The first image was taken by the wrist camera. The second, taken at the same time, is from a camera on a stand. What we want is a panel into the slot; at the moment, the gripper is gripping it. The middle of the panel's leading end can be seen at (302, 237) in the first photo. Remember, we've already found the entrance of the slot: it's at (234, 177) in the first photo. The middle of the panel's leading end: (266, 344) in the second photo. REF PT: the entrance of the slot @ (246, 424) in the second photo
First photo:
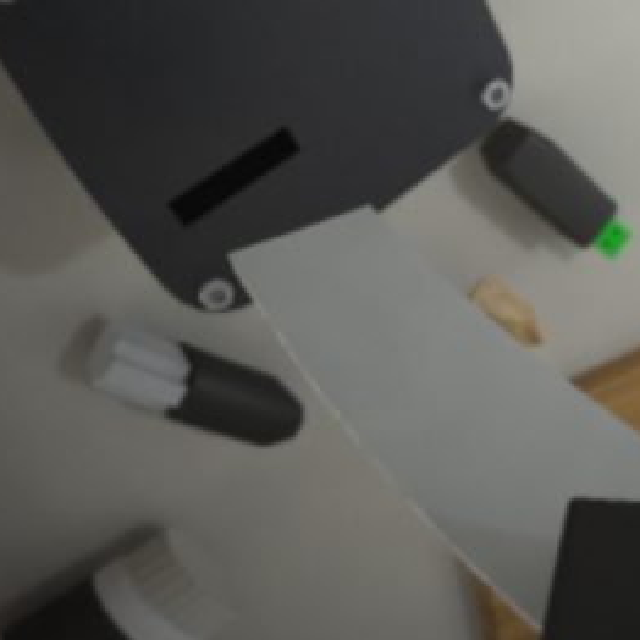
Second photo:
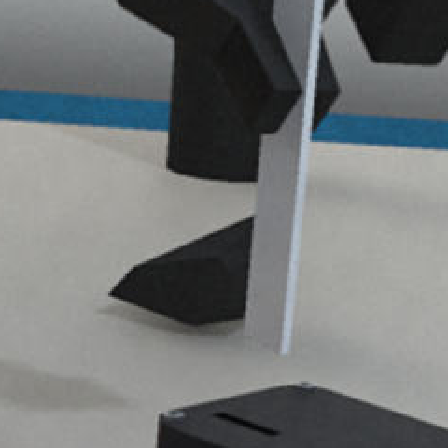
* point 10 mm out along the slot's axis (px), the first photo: (260, 214)
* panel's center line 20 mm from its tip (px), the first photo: (387, 337)
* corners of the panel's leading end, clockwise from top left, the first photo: (227, 252), (368, 204), (372, 219), (233, 269)
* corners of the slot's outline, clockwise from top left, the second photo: (209, 414), (222, 411), (283, 433), (270, 436)
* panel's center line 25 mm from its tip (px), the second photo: (275, 243)
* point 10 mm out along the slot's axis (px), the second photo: (249, 384)
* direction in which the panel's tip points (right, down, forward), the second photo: [-0.10, 0.96, 0.28]
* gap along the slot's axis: 20 mm
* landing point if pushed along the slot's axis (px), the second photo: (258, 425)
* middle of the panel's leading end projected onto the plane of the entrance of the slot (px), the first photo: (243, 157)

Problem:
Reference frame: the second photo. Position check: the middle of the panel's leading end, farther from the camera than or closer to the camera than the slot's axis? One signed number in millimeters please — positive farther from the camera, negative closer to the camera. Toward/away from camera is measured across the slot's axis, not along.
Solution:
0

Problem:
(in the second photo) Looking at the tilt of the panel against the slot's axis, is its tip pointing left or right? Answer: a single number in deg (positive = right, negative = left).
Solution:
0

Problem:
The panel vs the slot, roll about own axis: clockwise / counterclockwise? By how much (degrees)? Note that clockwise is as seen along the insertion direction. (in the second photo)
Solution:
18° clockwise

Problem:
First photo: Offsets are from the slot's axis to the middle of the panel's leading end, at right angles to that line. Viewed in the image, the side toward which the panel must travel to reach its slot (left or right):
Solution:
Left
